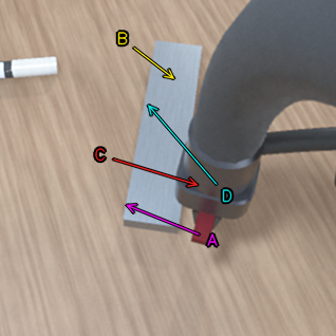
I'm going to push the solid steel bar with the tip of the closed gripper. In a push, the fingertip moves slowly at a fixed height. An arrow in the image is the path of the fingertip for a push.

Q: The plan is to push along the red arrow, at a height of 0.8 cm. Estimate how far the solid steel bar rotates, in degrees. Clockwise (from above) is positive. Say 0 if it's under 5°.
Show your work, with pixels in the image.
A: The push goes from (113, 159) to (196, 184).
In the image, it goes mostly right.
The center of mass is at (165, 129).
The push's line passes below the center of mass.
Pushing right, below the center of mass, turns it counterclockwise.
Answer: -35
